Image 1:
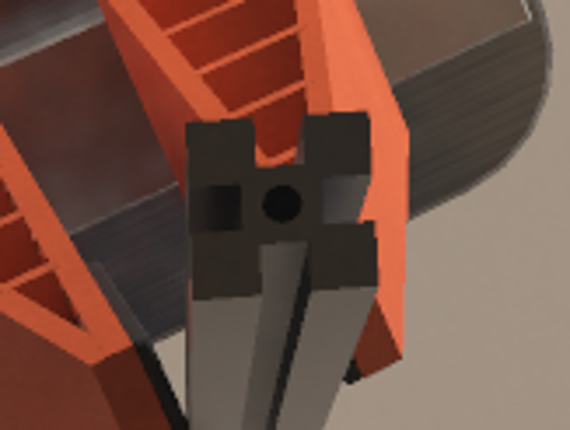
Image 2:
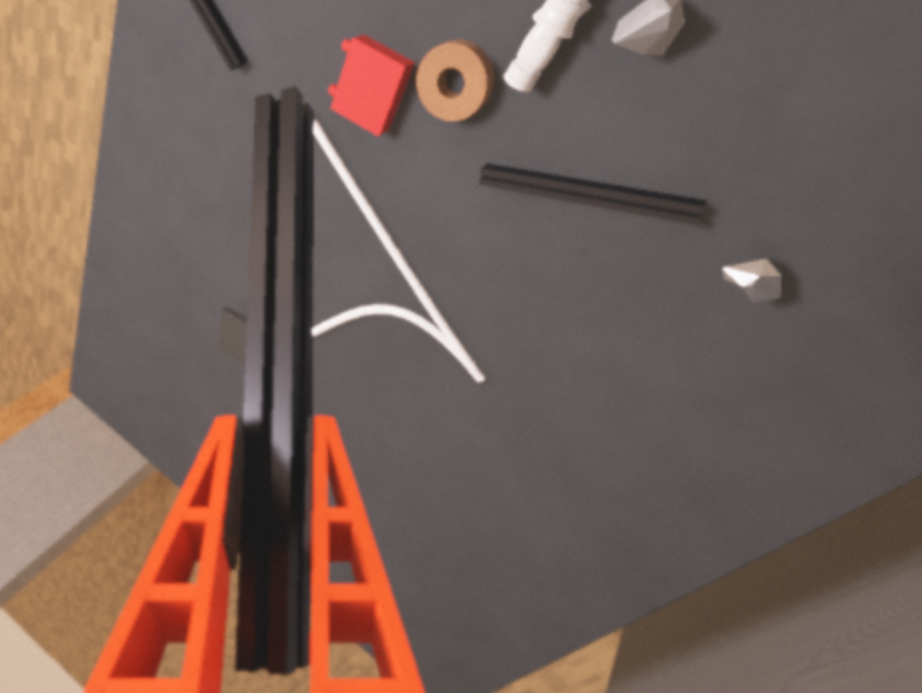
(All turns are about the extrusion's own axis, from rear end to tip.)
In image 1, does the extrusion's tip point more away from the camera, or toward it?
toward

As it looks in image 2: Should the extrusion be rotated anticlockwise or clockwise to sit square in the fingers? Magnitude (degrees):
clockwise, 22°

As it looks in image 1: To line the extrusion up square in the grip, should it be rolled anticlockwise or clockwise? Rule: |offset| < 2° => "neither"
anticlockwise
